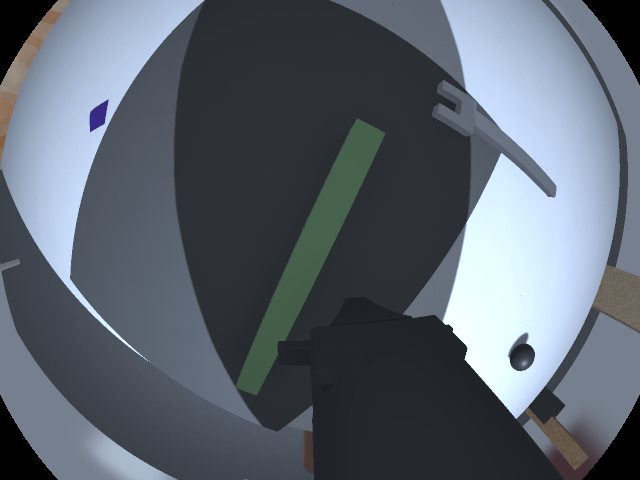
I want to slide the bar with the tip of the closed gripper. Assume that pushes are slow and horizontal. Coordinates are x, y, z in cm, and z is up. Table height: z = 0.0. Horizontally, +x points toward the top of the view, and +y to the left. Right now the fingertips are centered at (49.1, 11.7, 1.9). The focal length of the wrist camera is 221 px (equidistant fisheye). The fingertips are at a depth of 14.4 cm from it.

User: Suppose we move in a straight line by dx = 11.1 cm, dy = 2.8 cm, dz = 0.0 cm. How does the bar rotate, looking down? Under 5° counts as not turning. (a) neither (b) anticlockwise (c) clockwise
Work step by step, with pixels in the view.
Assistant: The push goes from (354, 306) to (312, 133).
In the view, it goes mostly up.
The center of mass is at (295, 282). Projected to the push's height, it's at (294, 286).
The push's line passes right of the center of mass.
Pushing up, right of the center of mass, turns it counterclockwise.
Answer: b
